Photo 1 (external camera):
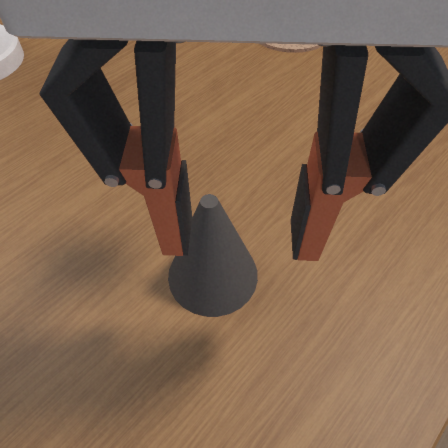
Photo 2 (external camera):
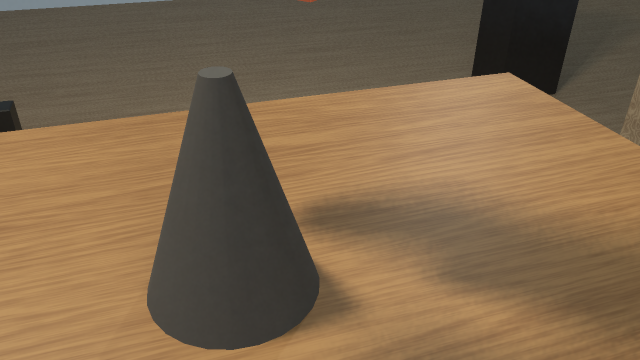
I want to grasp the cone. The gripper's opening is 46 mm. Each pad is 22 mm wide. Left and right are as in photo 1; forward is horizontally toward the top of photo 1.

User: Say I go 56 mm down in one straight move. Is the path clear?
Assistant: Yes
